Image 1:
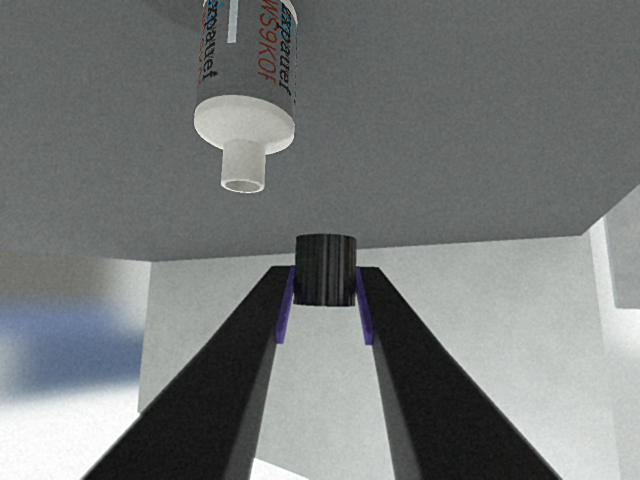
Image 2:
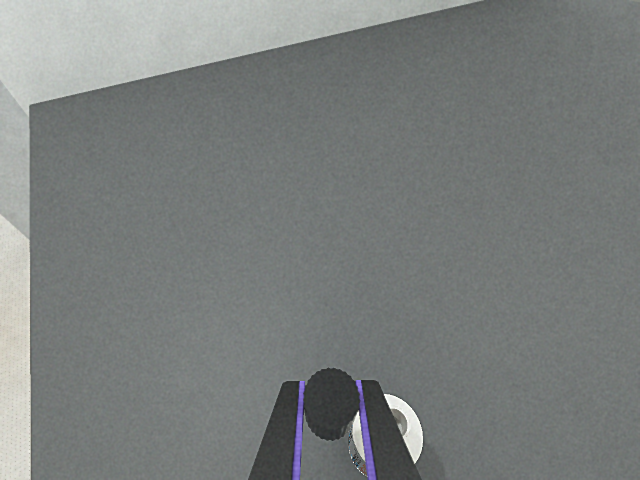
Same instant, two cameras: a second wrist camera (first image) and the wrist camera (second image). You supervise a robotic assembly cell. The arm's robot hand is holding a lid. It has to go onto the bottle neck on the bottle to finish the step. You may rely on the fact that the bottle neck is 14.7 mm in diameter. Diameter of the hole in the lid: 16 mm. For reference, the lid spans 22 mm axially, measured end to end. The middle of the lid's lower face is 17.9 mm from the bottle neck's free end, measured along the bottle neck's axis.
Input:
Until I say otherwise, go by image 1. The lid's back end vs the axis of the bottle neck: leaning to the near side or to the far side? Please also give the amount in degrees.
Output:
far side, 1°
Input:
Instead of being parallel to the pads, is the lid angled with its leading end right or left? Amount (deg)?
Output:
right, 1°
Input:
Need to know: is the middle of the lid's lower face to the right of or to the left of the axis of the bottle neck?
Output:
right
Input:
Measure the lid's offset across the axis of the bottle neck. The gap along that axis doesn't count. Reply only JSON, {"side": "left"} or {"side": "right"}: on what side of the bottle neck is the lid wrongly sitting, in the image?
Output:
{"side": "right"}
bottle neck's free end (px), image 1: [242, 186]
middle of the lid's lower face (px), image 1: [326, 238]
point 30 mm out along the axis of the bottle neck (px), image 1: [238, 272]
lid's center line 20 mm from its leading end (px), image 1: [324, 298]
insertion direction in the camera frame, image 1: [0.01, -0.99, 0.16]
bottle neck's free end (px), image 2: [394, 423]
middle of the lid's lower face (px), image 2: [329, 411]
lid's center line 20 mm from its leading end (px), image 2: [331, 398]
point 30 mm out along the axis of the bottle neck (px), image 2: [406, 407]
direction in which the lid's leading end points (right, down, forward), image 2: [0.00, 0.65, 0.76]
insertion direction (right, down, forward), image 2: [0.02, 0.65, 0.76]
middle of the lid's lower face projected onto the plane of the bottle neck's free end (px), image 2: [329, 420]
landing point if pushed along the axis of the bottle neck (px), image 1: [326, 188]
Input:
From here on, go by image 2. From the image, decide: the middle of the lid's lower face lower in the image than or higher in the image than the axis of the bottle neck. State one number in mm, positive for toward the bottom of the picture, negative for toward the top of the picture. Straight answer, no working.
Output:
-1.0
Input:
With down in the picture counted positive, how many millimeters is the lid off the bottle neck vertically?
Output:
-1.0 mm
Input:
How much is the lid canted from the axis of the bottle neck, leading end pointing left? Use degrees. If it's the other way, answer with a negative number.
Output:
1
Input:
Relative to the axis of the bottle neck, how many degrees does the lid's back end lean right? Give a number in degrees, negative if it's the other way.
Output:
1
